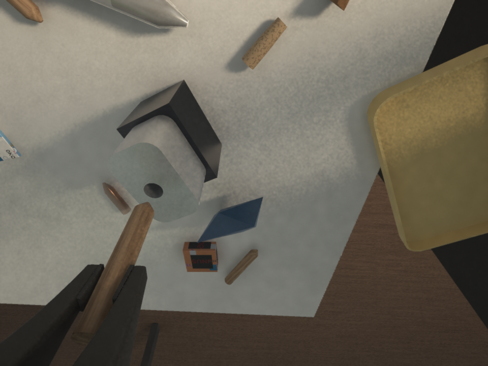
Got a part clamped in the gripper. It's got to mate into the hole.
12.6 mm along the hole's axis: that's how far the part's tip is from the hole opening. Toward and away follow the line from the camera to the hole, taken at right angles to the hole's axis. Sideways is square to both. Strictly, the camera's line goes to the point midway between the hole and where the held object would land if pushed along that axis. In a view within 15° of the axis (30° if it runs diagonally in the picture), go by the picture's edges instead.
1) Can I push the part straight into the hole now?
Yes. It's lined up and straight, so slide it straight in.
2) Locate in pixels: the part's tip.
(147, 203)
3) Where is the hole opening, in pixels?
(153, 190)
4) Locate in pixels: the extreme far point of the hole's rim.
(150, 197)
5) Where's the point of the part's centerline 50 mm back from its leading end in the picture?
(116, 275)
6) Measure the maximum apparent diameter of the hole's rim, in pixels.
20 px
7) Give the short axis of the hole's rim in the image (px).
14 px
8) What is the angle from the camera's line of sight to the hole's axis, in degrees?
42°
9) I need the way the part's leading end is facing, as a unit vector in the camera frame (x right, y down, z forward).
[0.00, -0.58, 0.82]
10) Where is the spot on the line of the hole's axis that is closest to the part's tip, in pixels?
(147, 203)
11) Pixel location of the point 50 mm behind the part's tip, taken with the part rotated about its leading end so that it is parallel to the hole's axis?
(115, 276)
